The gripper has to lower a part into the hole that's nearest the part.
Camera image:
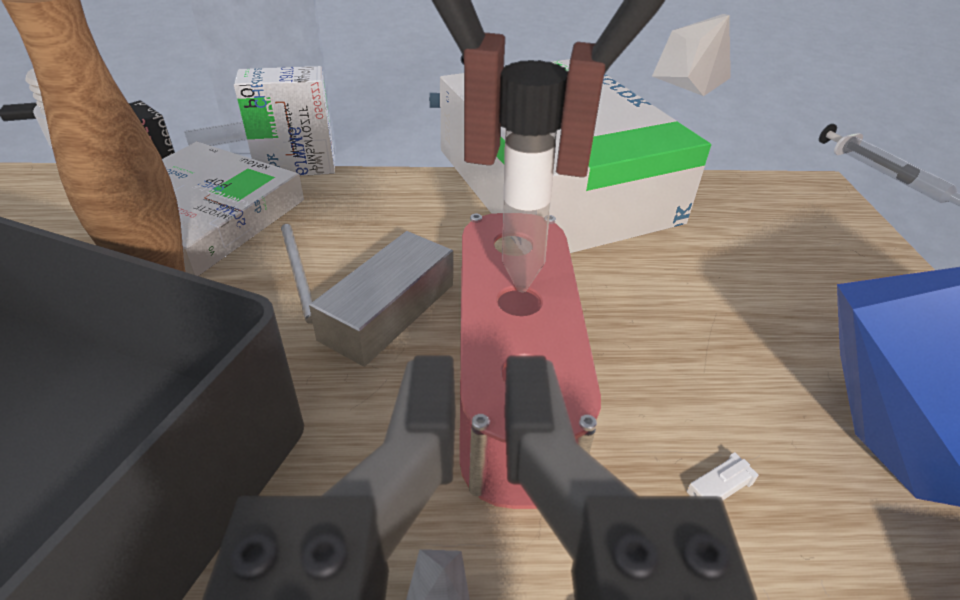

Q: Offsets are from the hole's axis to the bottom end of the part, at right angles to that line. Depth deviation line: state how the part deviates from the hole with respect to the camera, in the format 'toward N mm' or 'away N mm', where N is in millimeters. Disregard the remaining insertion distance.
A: away 6 mm
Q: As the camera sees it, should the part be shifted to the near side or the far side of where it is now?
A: the near side
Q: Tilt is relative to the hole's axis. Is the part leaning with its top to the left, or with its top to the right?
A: Top to the left
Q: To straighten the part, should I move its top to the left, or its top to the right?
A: Top to the right
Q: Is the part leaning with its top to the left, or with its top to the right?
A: Top to the left
